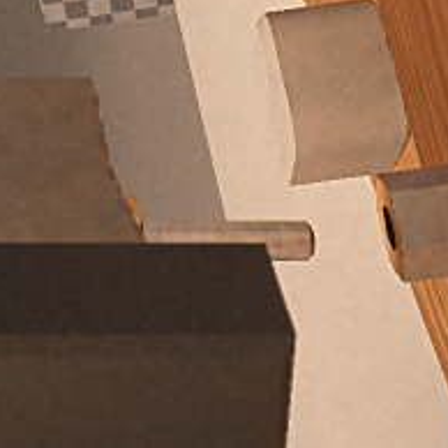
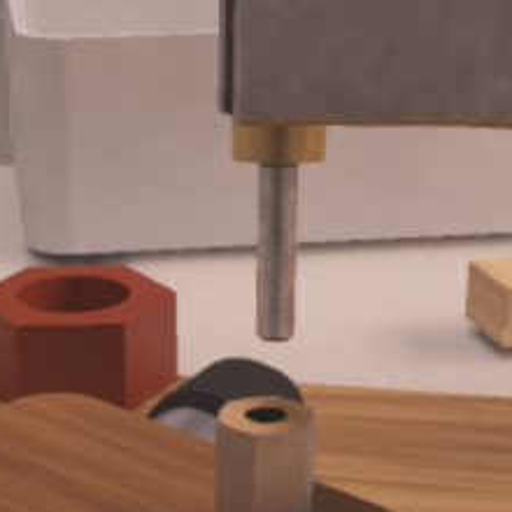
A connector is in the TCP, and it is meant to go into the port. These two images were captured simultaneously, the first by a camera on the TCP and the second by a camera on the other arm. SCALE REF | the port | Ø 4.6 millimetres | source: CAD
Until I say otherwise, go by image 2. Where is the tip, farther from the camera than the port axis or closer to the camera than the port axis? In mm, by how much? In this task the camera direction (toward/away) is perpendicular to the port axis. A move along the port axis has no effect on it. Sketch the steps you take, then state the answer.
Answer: Image 2: tip at (274, 340), port at (265, 415)
Image 1: tip at (311, 240), port at (389, 227)
Let g be the gap along the axis, d the offset away from image 2's camera, and s the offset to the right in image 2
s ≈ 0.8 mm
In image 2 it looks 7.7 mm out along the axis: 0.92 g + 0.39 d = 7.7
In image 1 it looks 0.2 mm across the axis (down is positive): -0.73 d + 0.68 s = 0.2
Solving: g = 8.2 mm, d = 0.5 mm
Answer: 0.5 mm farther
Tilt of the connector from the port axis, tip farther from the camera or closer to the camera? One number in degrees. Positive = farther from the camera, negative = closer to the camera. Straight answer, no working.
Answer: -10
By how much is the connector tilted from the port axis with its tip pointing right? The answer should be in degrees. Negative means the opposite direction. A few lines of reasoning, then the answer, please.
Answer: Tip at (274, 340)
20 mm back along its center line: (278, 139)
If it were straight, that would be at (278, 145)
The difference has a component of 0.2 px right
At about 10.3 px/mm, that's 0.2 / 10.3 = 0.0 mm
Its rear end leans asin(0.0 / 20) = 0° that way
Answer: 0
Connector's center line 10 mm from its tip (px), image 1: (214, 240)
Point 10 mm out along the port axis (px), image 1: (292, 240)
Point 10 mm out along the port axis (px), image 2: (267, 324)
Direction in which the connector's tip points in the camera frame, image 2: [0.00, 0.97, 0.26]
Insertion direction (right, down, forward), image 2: [0.02, 0.91, 0.42]
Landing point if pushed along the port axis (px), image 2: (273, 413)
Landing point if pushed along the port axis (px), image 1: (391, 229)
